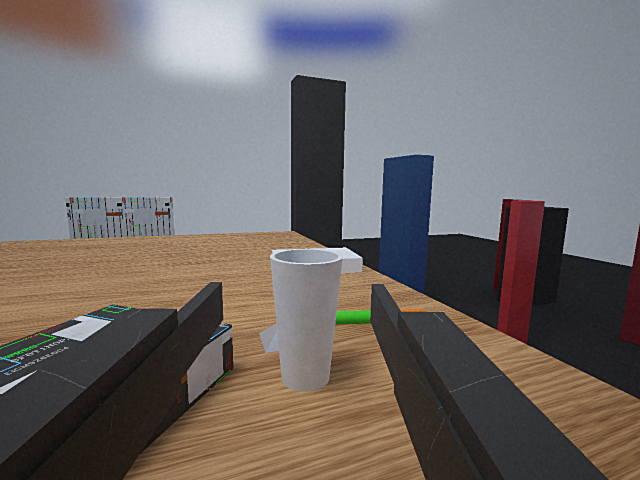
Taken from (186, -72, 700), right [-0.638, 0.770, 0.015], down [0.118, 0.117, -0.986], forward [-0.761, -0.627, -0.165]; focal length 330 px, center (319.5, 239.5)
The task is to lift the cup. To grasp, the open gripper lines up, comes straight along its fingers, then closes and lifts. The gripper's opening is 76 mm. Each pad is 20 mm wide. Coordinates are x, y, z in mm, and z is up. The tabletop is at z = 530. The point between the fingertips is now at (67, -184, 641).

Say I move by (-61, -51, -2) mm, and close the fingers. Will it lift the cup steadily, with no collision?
No
